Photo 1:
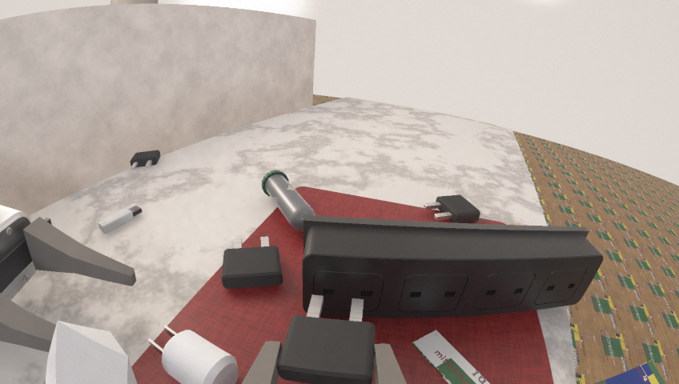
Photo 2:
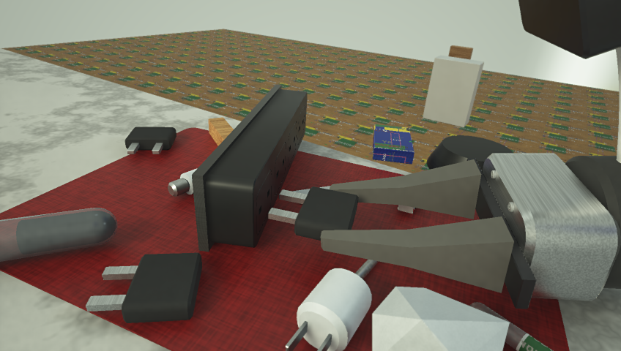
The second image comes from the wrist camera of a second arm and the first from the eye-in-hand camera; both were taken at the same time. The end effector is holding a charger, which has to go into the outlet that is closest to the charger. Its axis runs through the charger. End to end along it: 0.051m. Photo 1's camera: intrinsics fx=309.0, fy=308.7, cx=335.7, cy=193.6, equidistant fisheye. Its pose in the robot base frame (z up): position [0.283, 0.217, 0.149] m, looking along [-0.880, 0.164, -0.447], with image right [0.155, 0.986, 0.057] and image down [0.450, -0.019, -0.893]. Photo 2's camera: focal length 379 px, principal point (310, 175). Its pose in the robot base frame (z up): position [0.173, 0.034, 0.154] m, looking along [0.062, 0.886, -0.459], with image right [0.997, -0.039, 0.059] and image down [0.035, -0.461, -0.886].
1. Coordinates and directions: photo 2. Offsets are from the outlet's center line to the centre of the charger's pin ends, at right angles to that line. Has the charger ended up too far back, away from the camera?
No
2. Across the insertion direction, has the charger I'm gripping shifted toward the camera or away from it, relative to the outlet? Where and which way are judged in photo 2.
It has shifted toward the camera.
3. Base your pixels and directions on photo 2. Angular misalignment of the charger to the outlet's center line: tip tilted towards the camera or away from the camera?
Away
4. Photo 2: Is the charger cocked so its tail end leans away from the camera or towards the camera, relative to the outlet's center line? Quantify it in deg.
Towards, 4°
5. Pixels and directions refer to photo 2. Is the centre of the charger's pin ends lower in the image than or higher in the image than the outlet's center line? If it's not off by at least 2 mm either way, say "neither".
neither
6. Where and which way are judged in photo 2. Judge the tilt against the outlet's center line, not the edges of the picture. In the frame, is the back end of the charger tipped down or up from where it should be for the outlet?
down
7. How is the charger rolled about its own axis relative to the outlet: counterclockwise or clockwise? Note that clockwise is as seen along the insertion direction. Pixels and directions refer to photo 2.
Counterclockwise
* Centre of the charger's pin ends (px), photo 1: (337, 299)
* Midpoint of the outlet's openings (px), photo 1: (347, 292)
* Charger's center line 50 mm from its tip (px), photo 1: (323, 378)
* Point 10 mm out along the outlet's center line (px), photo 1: (347, 305)
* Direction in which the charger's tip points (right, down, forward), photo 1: [0.13, -0.46, 0.88]
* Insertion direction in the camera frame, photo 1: [0.02, -0.45, 0.89]
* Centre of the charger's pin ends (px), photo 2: (275, 203)
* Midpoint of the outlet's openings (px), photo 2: (264, 201)
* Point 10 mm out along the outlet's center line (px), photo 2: (279, 203)
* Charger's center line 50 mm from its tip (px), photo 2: (351, 219)
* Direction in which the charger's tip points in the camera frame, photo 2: [-0.97, -0.18, 0.17]
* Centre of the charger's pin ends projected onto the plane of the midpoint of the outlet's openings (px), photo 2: (262, 201)
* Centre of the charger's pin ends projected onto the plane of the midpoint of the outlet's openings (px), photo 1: (338, 288)
